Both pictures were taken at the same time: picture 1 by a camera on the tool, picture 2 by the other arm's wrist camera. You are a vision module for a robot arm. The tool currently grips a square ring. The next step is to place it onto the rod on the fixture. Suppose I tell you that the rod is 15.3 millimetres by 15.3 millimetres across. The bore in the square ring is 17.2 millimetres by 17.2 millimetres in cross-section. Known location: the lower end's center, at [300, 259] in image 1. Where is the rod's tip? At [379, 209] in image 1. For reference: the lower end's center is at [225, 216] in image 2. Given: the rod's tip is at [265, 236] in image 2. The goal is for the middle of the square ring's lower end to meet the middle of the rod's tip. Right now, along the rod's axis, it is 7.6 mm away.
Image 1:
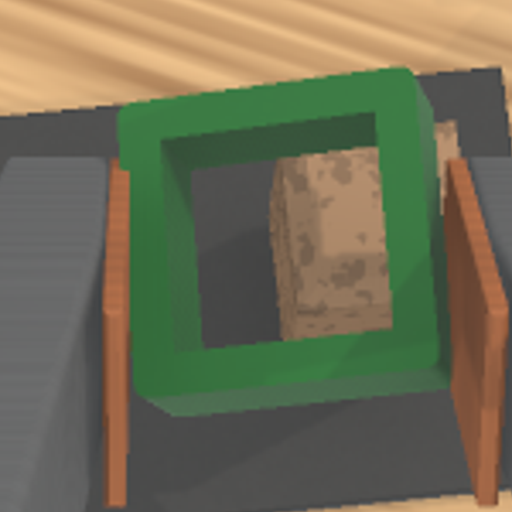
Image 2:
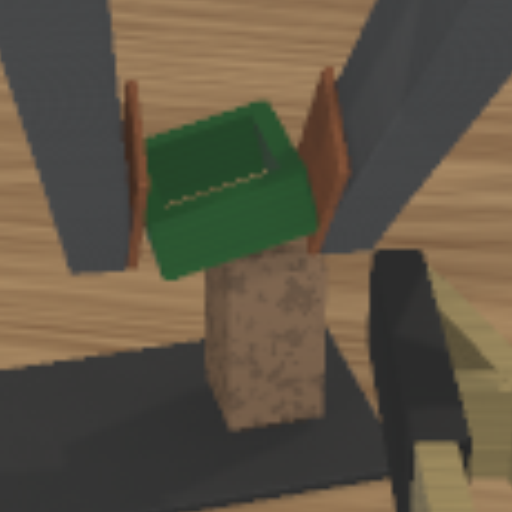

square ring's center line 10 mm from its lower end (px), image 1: [275, 233]
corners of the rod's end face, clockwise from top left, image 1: [305, 152], [437, 139], [453, 267], [320, 281]
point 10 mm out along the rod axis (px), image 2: [265, 179]

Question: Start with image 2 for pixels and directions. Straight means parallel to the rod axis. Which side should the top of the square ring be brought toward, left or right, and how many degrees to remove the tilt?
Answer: Right, 13°

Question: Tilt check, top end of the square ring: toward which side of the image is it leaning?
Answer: Left
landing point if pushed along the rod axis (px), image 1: [296, 279]
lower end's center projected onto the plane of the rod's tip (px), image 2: [225, 260]

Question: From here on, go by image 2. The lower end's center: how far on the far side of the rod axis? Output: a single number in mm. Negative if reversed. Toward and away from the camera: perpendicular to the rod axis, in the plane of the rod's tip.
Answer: -7.1
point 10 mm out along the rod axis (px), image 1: [388, 180]

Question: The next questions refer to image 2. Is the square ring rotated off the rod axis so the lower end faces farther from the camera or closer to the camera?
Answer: farther

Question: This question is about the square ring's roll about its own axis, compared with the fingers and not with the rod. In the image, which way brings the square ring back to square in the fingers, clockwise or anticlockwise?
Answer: clockwise
